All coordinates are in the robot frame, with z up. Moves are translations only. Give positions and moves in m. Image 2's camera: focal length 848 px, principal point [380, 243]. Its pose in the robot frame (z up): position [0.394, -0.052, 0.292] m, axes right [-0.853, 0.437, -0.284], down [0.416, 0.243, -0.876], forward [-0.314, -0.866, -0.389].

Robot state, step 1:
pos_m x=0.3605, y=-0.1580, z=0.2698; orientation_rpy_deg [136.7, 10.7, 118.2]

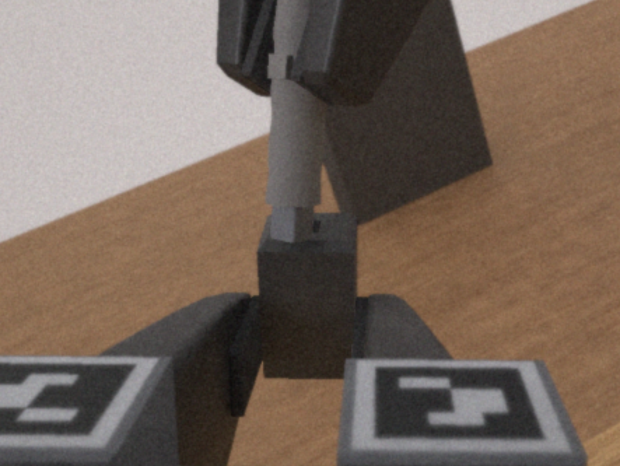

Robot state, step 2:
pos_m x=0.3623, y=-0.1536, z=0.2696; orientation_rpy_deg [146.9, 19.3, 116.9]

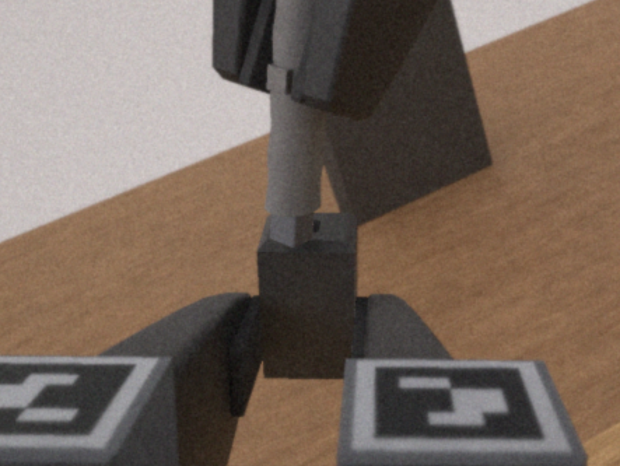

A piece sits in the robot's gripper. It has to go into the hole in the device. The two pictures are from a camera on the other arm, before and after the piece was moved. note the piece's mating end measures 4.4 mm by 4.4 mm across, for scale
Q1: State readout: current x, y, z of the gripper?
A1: x=0.3623, y=-0.1536, z=0.2696
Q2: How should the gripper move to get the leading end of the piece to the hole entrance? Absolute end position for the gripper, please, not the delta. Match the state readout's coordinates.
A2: x=0.3583, y=-0.1599, z=0.2681
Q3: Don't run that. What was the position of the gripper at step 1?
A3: x=0.3605, y=-0.1580, z=0.2698
